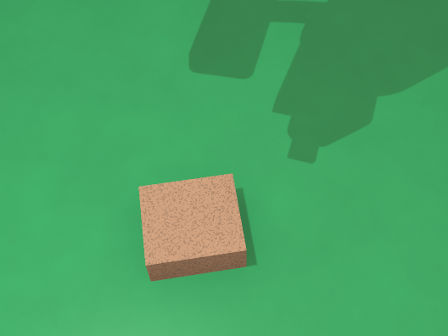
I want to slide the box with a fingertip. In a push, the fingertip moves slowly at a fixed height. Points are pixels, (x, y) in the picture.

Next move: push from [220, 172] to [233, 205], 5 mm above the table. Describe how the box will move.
It slides, and turns clockwise by about 30° (seen from above).
